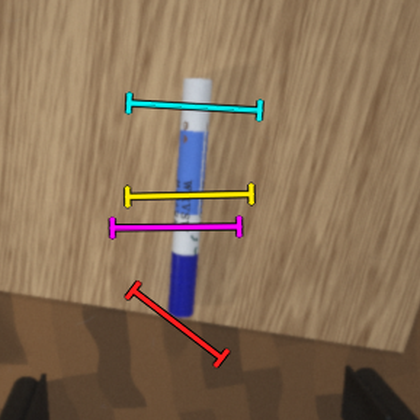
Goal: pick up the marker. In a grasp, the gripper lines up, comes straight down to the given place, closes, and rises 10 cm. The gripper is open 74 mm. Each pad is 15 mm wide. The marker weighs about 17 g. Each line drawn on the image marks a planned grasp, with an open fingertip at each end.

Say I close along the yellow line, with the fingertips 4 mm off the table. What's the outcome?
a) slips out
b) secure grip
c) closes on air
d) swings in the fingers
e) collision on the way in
b
